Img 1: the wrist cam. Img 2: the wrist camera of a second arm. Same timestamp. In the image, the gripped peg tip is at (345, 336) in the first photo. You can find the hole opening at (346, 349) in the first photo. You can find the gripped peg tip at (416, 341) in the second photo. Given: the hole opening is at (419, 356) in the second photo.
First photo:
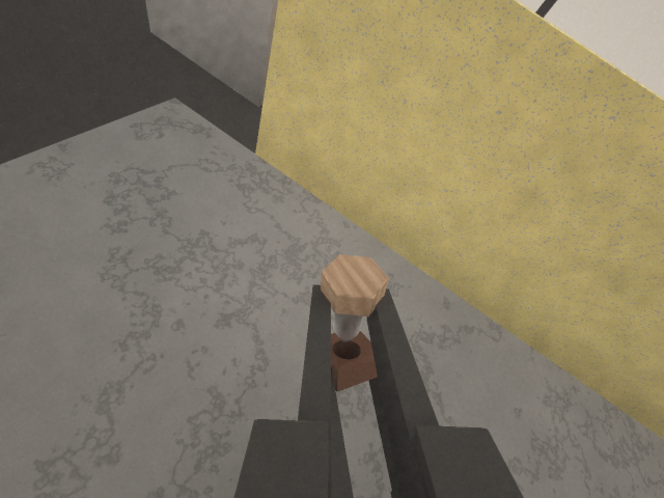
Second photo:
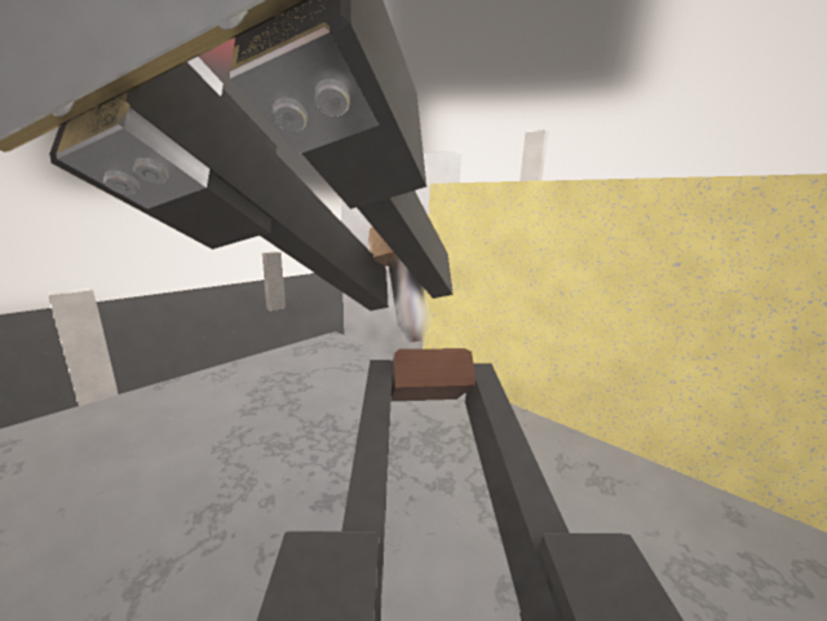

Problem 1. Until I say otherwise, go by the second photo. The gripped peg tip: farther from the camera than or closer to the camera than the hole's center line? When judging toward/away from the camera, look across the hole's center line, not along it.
farther
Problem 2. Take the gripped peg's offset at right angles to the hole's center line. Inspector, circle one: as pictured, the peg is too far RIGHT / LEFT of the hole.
Left
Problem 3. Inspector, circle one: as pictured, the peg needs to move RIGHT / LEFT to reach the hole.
Right
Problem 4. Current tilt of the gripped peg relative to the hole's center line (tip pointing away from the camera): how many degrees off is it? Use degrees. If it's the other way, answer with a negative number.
20
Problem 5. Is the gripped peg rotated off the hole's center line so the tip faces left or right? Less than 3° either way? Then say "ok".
right
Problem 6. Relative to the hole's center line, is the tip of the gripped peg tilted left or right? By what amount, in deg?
6° right
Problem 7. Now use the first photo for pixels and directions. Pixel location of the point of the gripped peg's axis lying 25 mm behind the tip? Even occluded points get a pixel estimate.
(349, 310)
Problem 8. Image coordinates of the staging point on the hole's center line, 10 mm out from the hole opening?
(348, 335)
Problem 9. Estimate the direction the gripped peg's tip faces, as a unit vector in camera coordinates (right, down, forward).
[-0.06, 0.78, 0.63]
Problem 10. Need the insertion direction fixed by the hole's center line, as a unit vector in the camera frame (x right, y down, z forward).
[-0.06, 0.95, 0.32]
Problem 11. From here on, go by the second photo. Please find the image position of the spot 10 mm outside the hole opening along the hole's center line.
(418, 334)
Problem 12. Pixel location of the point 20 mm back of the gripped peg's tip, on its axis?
(409, 298)
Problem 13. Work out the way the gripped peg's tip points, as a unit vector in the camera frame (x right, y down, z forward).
[0.16, 0.98, -0.08]
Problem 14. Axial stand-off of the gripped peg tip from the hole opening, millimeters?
7.5 mm
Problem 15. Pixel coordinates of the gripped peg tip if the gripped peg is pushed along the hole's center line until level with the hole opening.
(417, 357)
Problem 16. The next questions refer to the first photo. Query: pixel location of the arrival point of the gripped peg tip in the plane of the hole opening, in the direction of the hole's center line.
(344, 347)
